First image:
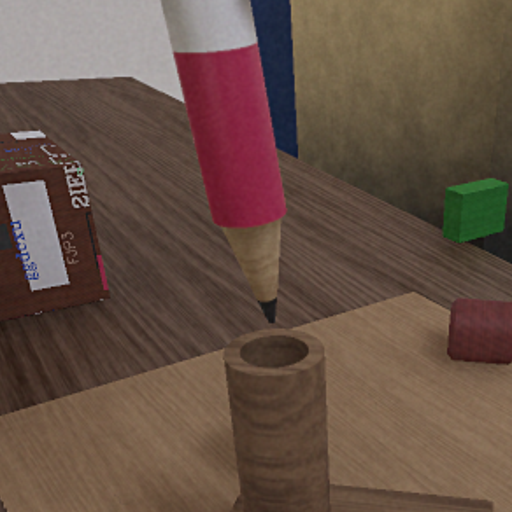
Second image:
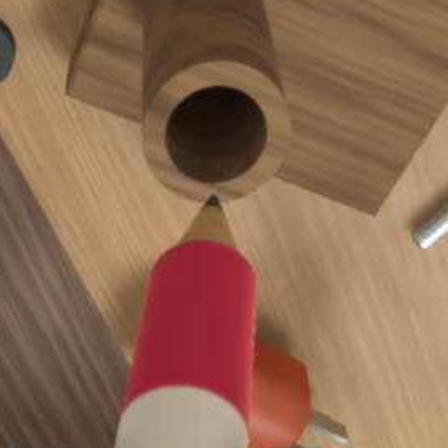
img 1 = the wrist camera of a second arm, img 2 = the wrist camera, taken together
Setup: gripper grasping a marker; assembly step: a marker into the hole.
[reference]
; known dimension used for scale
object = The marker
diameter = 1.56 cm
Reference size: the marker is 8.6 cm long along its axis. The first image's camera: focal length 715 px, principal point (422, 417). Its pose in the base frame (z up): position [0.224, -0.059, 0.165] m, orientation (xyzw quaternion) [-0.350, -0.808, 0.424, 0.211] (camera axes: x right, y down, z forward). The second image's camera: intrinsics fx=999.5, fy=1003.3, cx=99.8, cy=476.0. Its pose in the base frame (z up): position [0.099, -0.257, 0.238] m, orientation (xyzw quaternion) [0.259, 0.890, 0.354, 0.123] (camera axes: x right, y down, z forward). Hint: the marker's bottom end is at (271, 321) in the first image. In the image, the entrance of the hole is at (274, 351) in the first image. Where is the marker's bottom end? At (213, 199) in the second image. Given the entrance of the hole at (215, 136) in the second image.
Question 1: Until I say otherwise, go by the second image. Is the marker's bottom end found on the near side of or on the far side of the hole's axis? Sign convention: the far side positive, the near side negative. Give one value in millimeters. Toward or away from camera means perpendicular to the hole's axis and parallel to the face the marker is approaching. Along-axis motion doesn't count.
5.5
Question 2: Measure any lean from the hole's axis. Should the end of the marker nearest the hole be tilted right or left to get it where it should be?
left
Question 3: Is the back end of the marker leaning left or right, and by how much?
Left, 6°
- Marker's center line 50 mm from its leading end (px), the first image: (224, 91)
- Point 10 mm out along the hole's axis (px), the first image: (271, 314)
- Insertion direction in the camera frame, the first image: [-0.04, 0.83, 0.55]
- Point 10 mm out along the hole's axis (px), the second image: (218, 164)
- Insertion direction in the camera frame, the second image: [0.04, -0.69, 0.72]
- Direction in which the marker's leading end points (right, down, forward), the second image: [0.15, -0.69, 0.71]
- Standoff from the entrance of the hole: 10.7 mm
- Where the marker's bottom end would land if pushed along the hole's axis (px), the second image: (211, 167)
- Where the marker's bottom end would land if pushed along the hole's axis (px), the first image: (275, 361)
